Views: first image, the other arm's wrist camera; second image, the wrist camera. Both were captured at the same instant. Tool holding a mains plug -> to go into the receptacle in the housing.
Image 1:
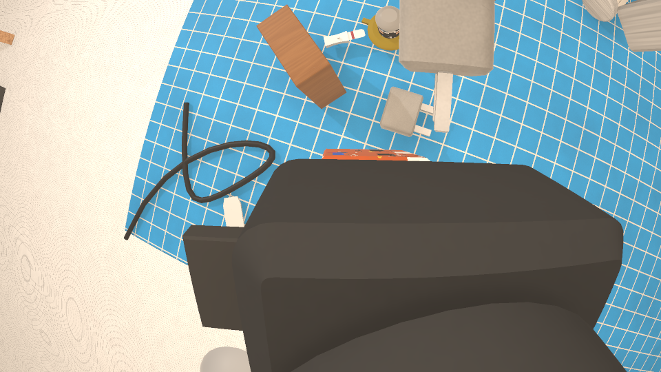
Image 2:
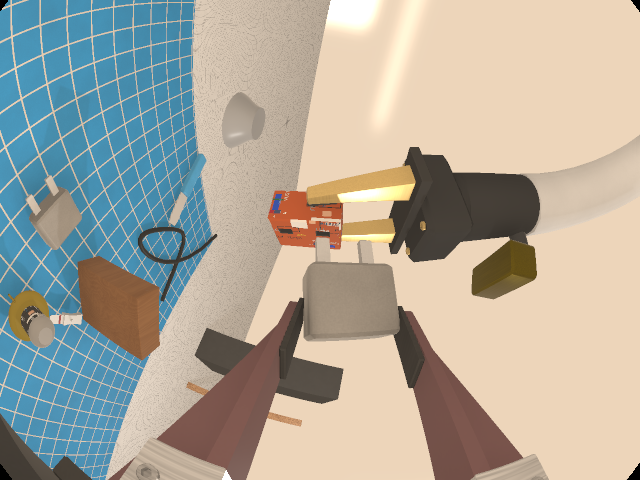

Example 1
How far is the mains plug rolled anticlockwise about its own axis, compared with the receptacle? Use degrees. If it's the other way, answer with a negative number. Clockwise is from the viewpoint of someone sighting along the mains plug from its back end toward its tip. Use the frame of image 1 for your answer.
-16
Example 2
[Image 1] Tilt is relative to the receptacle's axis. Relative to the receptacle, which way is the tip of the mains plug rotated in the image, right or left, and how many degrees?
Left, 2 degrees
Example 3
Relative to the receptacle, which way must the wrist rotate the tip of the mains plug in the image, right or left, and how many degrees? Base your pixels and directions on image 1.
Right, 2 degrees
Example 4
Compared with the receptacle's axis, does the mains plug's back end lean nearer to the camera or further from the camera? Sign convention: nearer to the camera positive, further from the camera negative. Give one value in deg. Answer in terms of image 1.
9
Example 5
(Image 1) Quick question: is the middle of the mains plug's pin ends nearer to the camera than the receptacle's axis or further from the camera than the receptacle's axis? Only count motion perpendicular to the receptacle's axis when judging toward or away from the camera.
nearer
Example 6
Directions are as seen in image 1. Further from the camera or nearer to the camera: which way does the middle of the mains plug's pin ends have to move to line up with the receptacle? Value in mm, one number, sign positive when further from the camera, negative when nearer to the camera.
19.7
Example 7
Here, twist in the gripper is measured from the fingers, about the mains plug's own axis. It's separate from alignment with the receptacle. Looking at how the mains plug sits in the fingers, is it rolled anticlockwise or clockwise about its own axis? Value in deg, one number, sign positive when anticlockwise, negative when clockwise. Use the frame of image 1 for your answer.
-13
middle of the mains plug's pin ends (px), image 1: (439,125)
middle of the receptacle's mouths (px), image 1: (381,152)
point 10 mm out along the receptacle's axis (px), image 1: (381,125)
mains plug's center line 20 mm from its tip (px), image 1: (443,60)
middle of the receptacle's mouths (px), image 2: (304,232)
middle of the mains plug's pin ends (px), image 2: (343,240)
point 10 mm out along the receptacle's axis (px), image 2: (301,248)
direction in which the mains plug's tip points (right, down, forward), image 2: [-0.04, -0.89, 0.46]
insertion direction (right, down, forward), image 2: [0.12, -0.89, 0.44]
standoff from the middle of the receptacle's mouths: 10.2 mm
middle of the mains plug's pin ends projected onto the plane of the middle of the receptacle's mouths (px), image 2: (345,222)
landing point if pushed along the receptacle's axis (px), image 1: (438,158)
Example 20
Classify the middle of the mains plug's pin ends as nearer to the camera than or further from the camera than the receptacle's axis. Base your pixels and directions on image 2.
nearer
